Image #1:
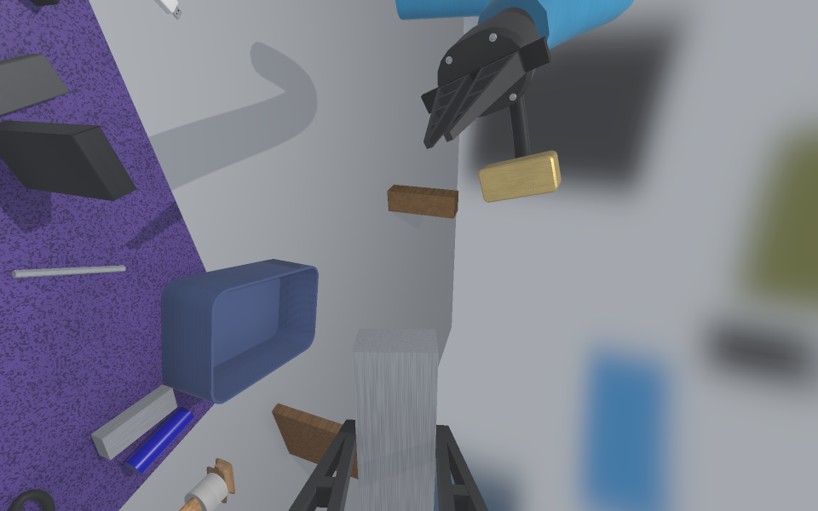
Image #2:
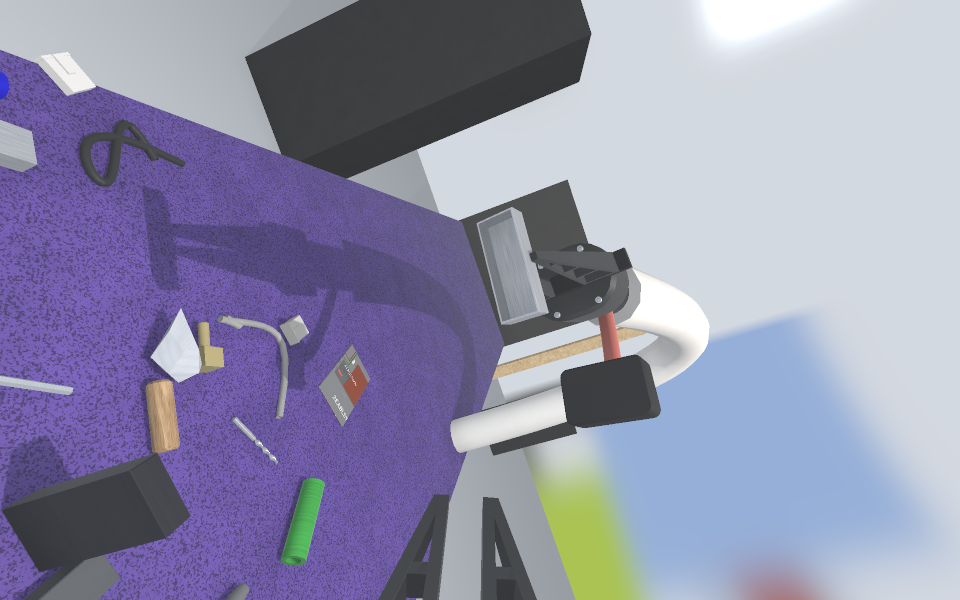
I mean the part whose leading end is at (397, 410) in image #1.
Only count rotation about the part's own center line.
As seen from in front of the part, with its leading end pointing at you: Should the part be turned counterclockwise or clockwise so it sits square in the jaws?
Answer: counterclockwise
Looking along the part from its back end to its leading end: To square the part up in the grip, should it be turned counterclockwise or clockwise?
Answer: clockwise
